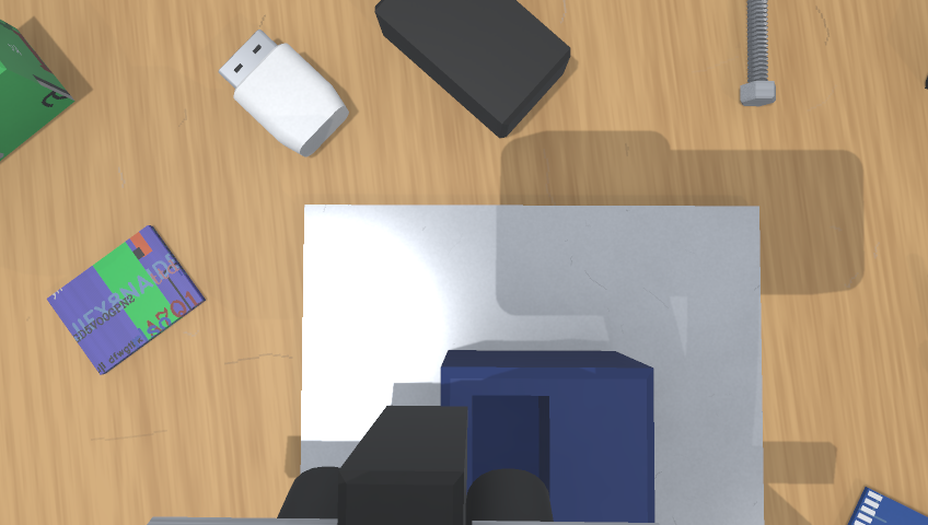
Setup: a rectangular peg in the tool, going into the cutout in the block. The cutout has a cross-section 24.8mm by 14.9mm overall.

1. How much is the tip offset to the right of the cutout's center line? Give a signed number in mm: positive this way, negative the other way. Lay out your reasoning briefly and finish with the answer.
Tip at [426, 472], cutout at [510, 460]
Gap along the axis ≈ 6.8 mm
Pushed straight in, it lands at [429, 462]
Its miss has a component of 81.2 px to the left
Scale that way ≈ 5.21 px/mm
Offset = 81.2 / 5.21 = 15.6 mm
Answer: -15.6

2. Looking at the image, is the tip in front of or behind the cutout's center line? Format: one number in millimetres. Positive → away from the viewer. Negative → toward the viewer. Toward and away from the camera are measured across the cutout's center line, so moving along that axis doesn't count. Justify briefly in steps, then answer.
Tip at [426, 472], cutout at [510, 460]
Gap along the axis ≈ 6.8 mm
Pushed straight in, it lands at [429, 462]
Its miss has a component of 3.9 px away from the viewer
Scale that way ≈ 5.27 px/mm
Offset = 3.9 / 5.27 = 0.7 mm
Answer: +0.7
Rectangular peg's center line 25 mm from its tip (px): [413, 523]
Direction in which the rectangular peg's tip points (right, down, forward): [0.01, 0.04, 1.00]
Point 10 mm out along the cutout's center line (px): [514, 476]
